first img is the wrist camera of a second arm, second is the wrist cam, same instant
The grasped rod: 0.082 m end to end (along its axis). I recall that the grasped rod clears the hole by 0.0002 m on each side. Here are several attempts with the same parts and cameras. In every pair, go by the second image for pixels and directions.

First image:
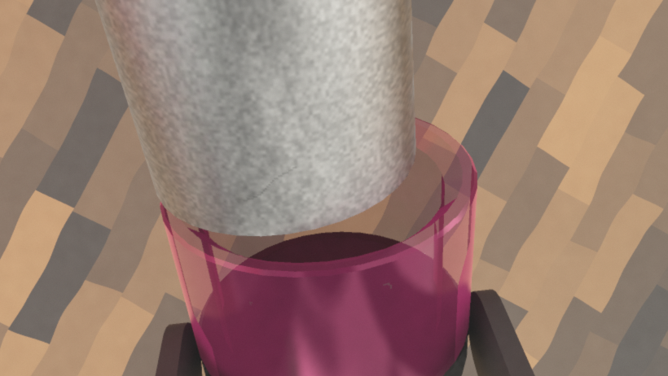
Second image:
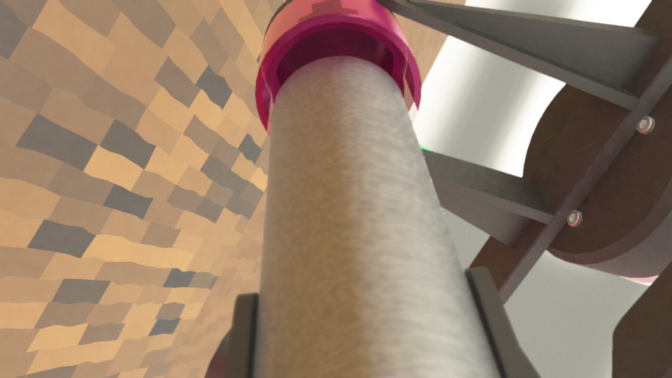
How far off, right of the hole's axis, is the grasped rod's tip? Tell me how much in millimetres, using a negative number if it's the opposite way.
-1
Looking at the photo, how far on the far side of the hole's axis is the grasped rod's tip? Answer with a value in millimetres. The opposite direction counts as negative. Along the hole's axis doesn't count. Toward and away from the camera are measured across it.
4
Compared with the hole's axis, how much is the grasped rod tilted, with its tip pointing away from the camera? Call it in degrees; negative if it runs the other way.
-2
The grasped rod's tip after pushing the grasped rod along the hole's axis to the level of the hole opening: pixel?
(338, 112)
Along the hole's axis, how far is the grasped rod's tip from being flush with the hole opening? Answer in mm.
4 mm

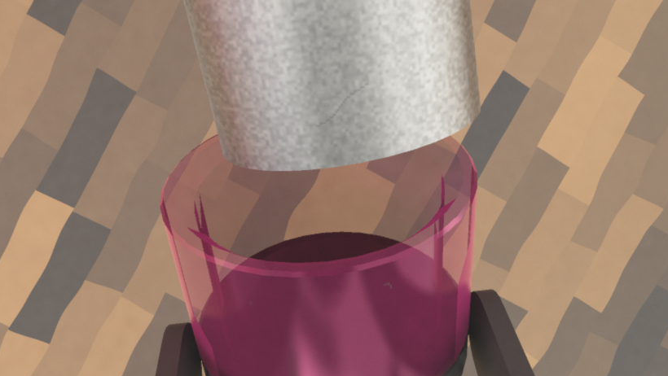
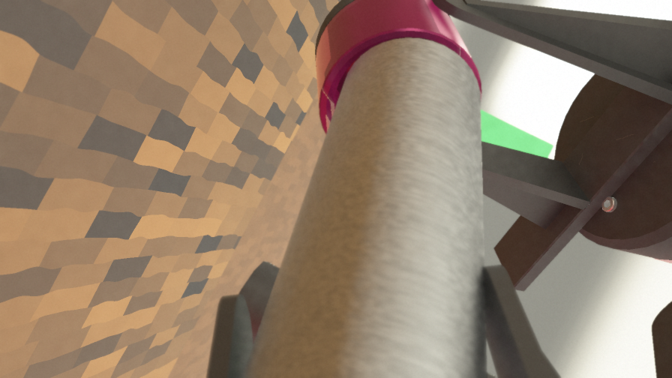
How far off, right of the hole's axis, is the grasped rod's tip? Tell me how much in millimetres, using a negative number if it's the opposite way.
2
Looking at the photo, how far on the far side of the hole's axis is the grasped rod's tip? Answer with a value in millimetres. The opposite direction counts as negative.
-4
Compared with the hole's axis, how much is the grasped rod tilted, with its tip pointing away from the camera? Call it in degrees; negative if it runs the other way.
4
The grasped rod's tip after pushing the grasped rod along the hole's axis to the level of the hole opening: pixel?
(406, 89)
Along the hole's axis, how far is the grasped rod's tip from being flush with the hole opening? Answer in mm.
6 mm

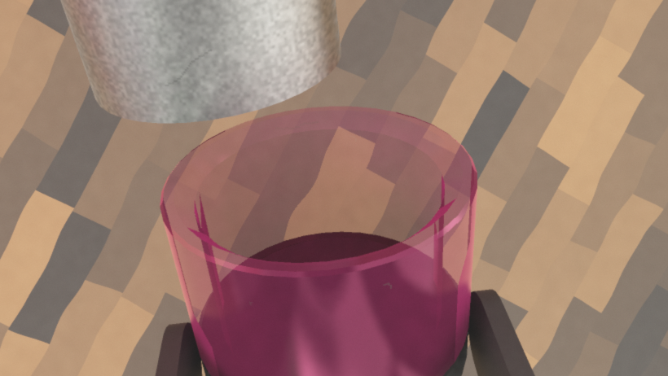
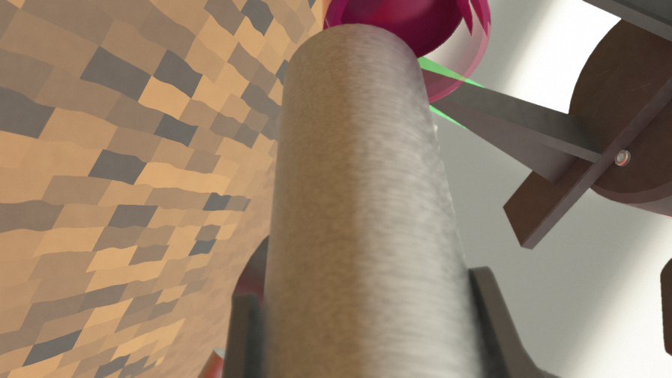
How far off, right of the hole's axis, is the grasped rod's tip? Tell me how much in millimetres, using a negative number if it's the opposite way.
-14
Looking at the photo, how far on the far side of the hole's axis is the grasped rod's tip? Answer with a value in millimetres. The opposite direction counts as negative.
4
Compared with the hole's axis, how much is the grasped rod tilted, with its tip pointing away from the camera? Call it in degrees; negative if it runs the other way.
-2
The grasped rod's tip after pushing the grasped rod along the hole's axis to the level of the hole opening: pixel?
(350, 62)
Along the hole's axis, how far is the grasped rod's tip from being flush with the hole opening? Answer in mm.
11 mm

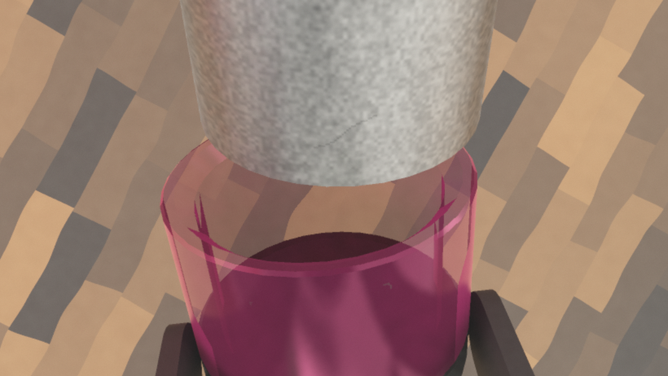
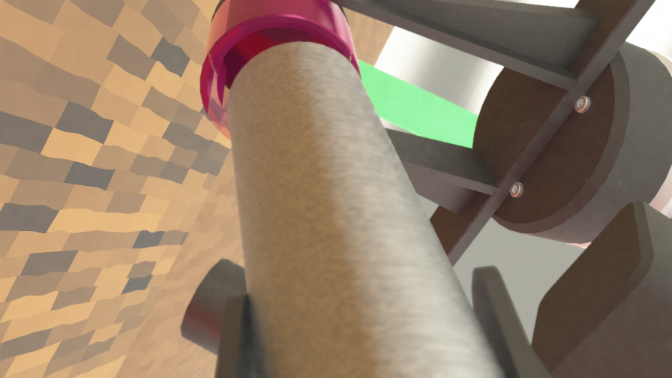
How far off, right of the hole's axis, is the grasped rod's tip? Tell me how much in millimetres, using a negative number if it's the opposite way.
3
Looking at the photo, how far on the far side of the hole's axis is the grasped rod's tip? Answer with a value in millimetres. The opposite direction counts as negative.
-2
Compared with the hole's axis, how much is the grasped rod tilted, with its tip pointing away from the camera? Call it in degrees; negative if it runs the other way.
0
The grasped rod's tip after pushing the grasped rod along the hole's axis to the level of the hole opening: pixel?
(295, 84)
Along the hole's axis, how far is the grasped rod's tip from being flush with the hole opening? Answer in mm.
10 mm

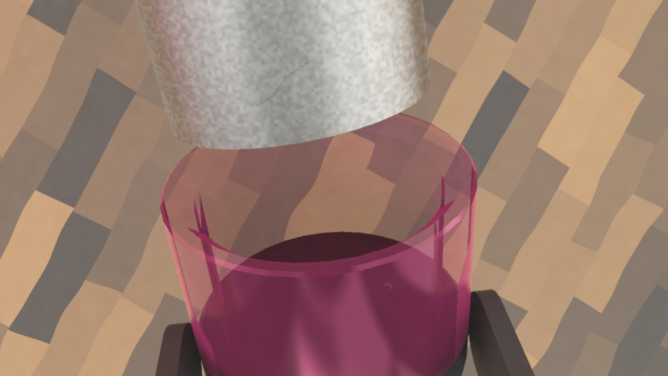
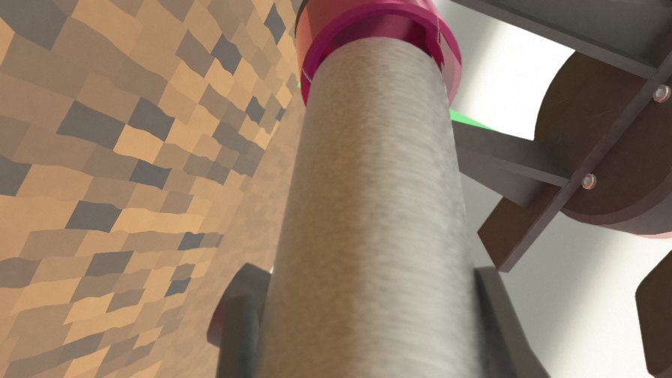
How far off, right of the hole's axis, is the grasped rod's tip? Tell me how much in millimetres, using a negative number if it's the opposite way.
-2
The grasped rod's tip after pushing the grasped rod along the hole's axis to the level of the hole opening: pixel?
(371, 82)
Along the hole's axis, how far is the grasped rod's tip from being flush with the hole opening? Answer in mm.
9 mm

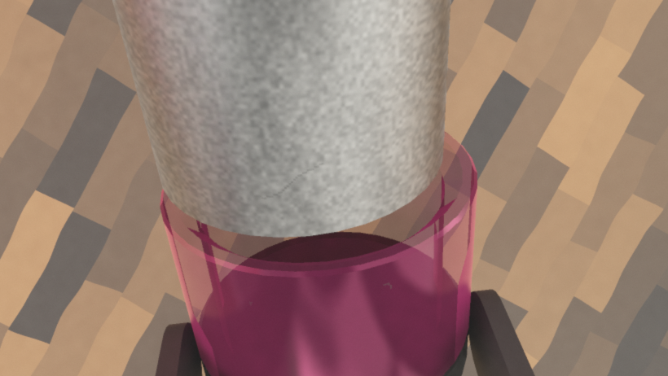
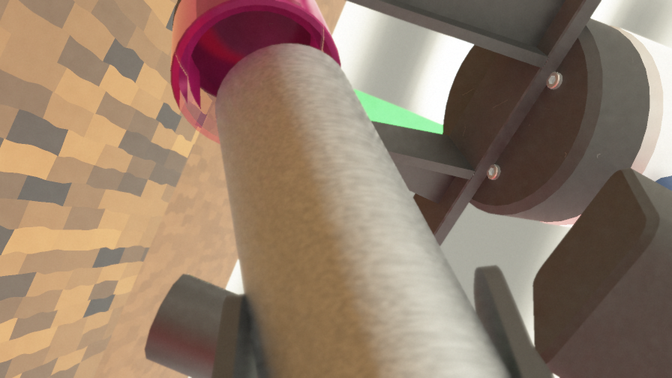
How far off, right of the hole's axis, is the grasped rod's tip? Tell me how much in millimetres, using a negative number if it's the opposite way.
4
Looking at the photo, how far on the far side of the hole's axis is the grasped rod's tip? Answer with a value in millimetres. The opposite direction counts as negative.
4
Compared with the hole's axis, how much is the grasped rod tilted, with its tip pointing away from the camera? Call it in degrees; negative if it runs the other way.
-1
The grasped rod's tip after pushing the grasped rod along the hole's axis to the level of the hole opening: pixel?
(281, 93)
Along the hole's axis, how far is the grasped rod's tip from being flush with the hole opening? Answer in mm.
7 mm
